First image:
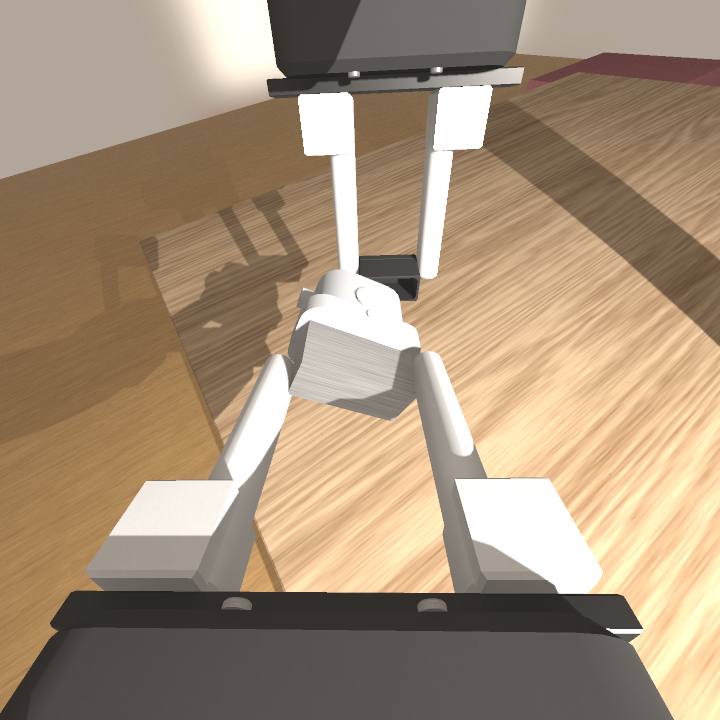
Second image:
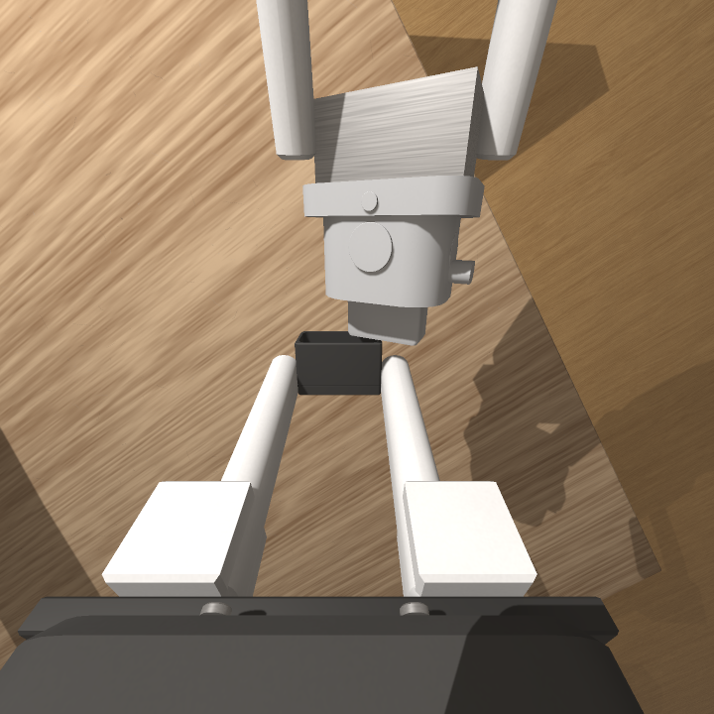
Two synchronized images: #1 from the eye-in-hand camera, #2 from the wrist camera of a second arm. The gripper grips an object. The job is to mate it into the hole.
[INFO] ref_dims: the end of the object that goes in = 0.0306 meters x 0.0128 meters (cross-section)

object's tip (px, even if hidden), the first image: (355, 287)
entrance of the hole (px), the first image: (388, 289)
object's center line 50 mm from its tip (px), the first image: (353, 346)
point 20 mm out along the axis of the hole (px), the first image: (391, 311)
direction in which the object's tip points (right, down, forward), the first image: [0.01, -0.74, 0.68]
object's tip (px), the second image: (385, 335)
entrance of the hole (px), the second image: (339, 336)
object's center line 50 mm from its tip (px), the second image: (392, 202)
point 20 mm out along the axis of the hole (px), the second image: (338, 290)
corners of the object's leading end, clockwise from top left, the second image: (348, 334), (360, 327), (423, 336), (415, 346)
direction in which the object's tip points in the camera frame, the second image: [0.00, 0.91, 0.40]
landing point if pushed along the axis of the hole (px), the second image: (385, 339)
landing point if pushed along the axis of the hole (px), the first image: (355, 285)
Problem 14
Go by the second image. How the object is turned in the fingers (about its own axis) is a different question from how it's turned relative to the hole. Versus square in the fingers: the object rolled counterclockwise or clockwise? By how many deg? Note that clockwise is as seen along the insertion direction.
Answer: clockwise, 26.2°
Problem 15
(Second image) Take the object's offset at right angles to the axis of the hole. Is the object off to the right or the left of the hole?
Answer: It's off to the right.
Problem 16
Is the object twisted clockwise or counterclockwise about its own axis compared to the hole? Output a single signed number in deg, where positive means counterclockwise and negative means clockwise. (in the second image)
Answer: -26.2
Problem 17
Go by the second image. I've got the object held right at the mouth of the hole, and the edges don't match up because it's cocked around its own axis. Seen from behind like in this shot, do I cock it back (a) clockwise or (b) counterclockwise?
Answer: b
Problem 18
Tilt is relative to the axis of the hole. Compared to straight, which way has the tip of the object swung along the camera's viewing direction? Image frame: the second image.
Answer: Away from the camera
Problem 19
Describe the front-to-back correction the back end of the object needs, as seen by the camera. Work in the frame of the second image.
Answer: Leaning away from the camera
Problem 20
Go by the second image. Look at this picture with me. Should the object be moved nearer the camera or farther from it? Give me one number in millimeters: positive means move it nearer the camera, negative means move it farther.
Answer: -3.3 mm
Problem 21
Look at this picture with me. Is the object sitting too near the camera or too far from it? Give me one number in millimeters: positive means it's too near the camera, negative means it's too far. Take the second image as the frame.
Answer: +3.3 mm
